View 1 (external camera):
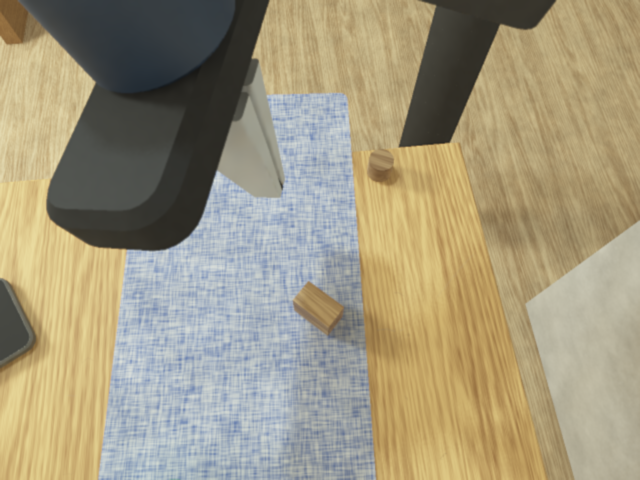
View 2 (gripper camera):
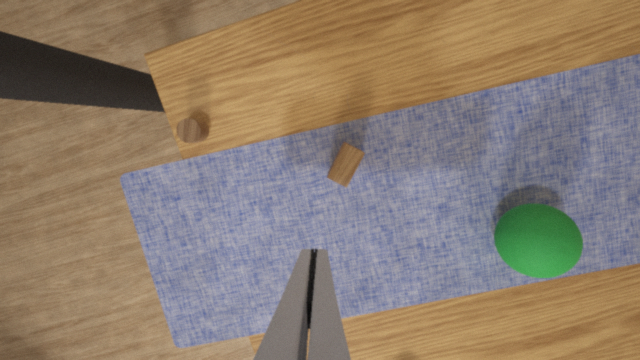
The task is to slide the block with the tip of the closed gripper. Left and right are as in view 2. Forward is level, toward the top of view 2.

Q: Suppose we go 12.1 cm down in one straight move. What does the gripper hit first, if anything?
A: Nothing
